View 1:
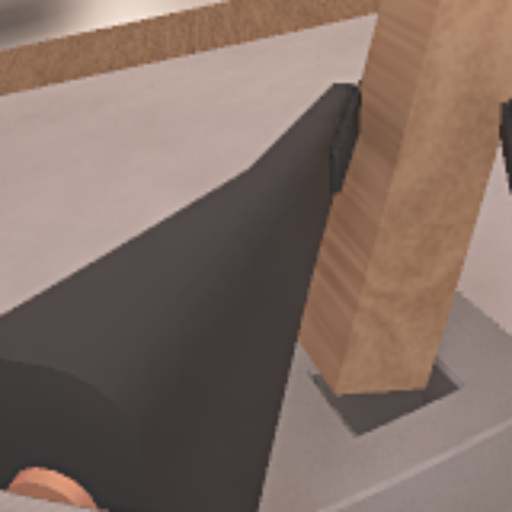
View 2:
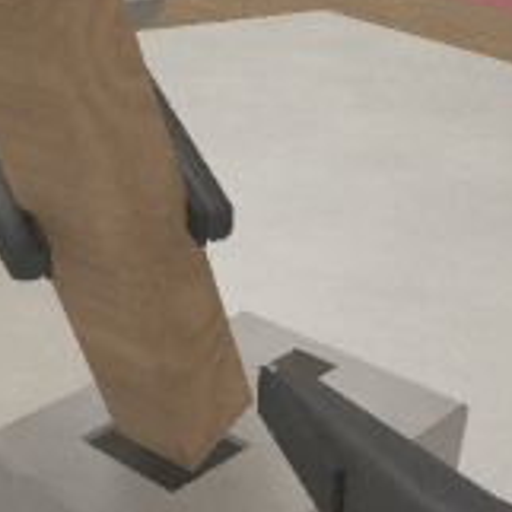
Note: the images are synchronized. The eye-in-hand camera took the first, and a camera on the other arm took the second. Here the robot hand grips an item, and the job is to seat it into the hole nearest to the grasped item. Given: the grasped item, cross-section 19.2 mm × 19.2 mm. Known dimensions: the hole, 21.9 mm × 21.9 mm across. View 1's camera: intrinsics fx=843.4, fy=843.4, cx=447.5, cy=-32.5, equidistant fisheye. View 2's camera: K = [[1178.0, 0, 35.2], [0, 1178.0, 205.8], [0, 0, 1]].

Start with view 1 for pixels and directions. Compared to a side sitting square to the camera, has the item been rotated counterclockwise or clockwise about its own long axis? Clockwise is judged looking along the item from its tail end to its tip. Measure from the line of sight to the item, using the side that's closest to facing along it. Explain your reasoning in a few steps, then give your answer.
Across its tip, its midline runs from [317, 367] to [398, 364]
Square to the camera, that would run from [314, 354] to [403, 378]
So it's rolled about 33° counterclockwise
So: Counterclockwise
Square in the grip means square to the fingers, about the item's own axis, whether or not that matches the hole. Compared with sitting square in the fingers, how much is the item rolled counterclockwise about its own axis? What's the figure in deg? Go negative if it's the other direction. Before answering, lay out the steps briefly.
Across its tip, its midline runs from [317, 367] to [398, 364]
Square in the fingers, that would run from [314, 354] to [403, 377]
So it's rolled about 31° counterclockwise
So: +31
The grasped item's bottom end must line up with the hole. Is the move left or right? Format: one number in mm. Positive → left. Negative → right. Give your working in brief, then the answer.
Tip at [359, 366], hole at [383, 379]
Gap along the axis ≈ 4.3 mm
Pushed straight in, it lands at [363, 382]
Its miss has a component of 20.0 px left
Scale that way ≈ 5.09 px/mm
Offset = 20.0 / 5.09 = 3.9 mm
So: -3.9
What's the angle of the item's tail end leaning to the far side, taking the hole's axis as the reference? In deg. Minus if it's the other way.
+6
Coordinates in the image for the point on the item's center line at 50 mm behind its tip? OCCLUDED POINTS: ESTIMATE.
[424, 129]
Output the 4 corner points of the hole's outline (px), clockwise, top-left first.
[312, 371], [406, 331], [459, 385], [356, 433]
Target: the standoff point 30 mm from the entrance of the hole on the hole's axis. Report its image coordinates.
[352, 256]
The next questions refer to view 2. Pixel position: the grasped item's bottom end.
[185, 418]
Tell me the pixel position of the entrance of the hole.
[165, 441]
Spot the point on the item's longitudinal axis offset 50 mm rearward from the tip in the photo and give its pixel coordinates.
[113, 229]
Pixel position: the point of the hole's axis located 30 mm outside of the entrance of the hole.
[176, 302]
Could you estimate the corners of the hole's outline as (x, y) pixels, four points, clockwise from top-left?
[85, 438], [160, 399], [245, 444], [172, 489]
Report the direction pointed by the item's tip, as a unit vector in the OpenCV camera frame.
[0.32, 0.74, 0.59]
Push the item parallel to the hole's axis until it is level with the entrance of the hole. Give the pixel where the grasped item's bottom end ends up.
[184, 438]
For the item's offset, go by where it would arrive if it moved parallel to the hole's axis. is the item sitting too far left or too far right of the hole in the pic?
too far right
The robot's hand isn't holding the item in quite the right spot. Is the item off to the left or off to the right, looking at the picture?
It's off to the right.
